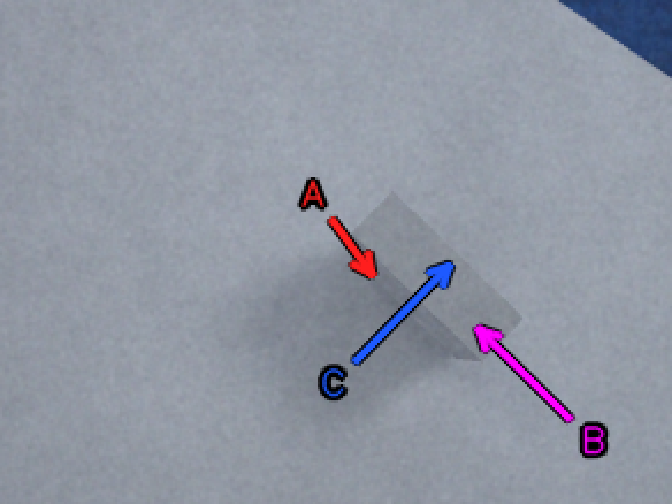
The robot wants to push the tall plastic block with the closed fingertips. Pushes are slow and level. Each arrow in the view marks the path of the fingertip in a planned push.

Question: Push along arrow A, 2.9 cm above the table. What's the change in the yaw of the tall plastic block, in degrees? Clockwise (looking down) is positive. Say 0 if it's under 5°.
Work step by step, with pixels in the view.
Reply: The push goes from [332, 220] to [371, 273].
In the view, it goes mostly down.
The center of mass is at [427, 283].
The push's line passes left of the center of mass.
Pushing down, left of the center of mass, turns it counterclockwise.
Answer: -17
